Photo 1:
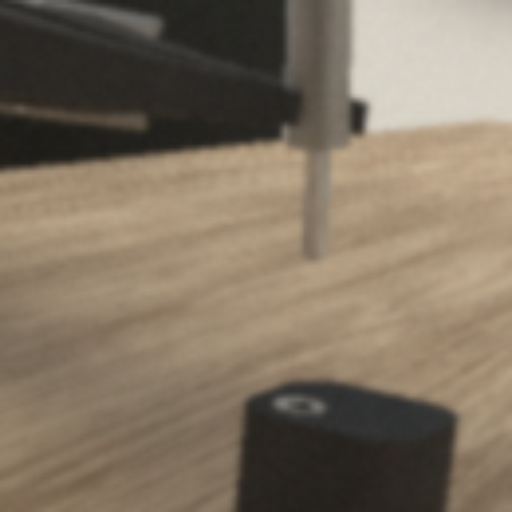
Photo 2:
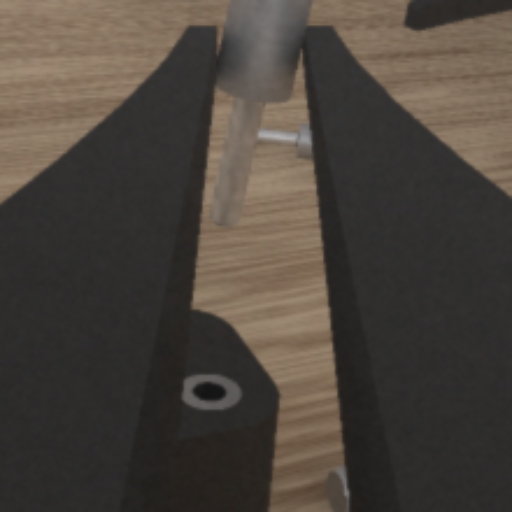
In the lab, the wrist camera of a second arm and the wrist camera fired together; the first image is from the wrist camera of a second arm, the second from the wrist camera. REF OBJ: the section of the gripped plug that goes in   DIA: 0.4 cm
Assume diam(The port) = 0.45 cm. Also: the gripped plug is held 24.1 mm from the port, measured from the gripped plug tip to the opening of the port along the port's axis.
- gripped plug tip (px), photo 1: [316, 258]
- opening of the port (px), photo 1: [300, 405]
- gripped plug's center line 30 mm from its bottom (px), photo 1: [319, 65]
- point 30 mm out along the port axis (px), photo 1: [320, 221]
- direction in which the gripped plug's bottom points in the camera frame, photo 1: [-0.01, 0.95, 0.32]
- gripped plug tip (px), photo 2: [223, 222]
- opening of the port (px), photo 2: [209, 392]
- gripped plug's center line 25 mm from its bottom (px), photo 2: [263, 34]
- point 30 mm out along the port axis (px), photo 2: [226, 178]
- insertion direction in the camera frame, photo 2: [-0.08, 0.97, 0.23]
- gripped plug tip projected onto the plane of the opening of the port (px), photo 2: [209, 391]
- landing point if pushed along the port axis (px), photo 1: [300, 405]
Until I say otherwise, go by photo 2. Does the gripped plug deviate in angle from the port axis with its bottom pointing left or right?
left
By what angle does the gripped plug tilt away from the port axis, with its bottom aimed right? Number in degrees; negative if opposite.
-7
